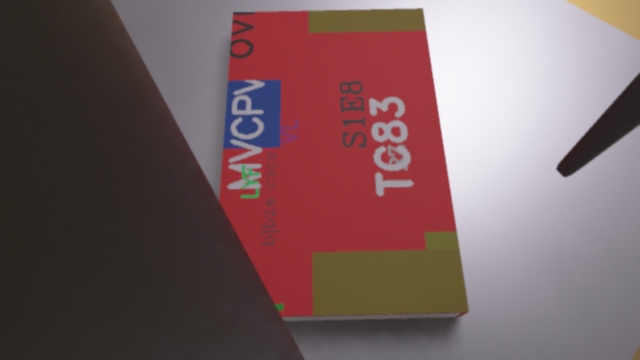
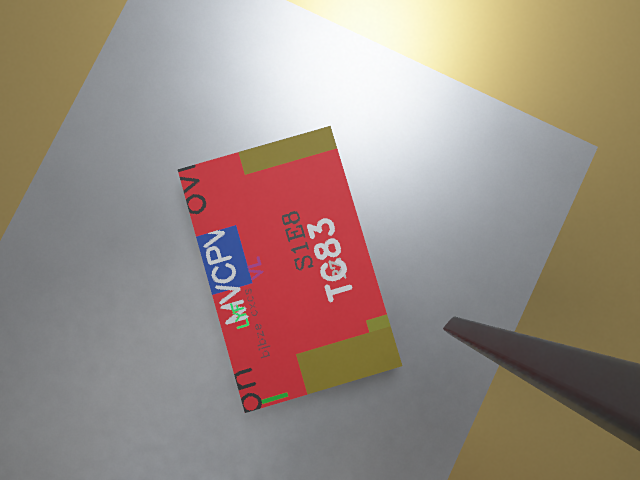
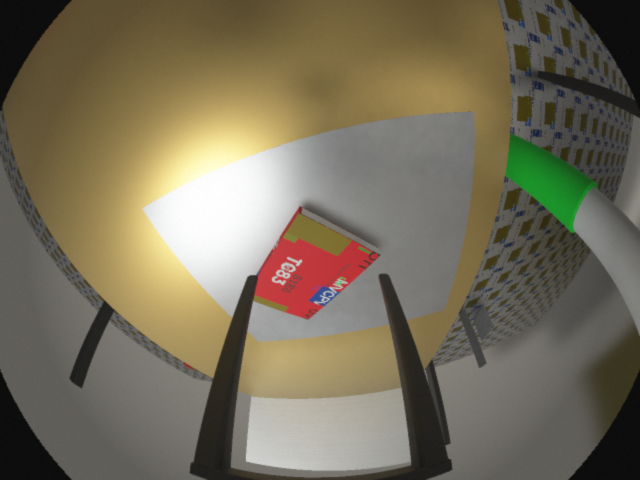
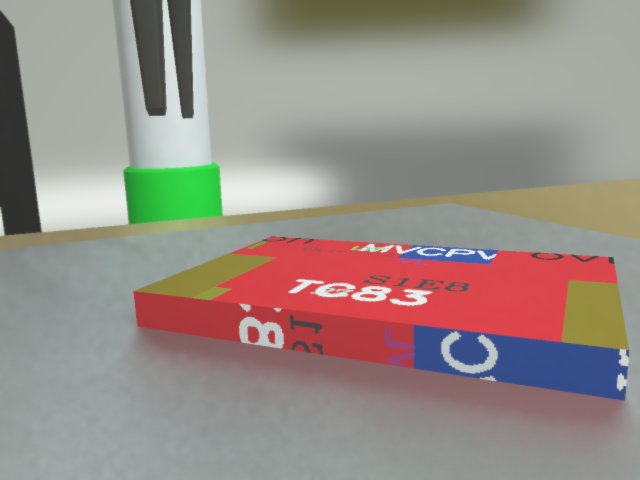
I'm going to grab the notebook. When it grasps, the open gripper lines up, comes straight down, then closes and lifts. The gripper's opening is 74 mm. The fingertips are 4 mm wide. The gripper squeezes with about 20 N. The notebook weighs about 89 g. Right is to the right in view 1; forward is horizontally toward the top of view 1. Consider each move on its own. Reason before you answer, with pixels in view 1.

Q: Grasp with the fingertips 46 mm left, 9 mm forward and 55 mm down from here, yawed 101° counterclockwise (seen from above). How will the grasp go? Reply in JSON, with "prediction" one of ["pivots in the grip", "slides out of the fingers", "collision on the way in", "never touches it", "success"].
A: Open fingertips: [196, 200] and [342, 355]
Their height above the table: 5 mm
Way in: clear.
The fingers overlap it by 6 mm from their tips.
They meet a corner or a slope.
That's too steep for friction to hold.
Answer: {"prediction": "slides out of the fingers"}

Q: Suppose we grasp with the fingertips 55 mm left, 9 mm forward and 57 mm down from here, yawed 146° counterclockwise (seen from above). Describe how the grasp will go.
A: Open fingertips: [132, 273] and [347, 275]
Their height above the table: 2 mm
Way in: a finger hits the notebook at [348, 267].
Answer: A finger hits the notebook on the way in.
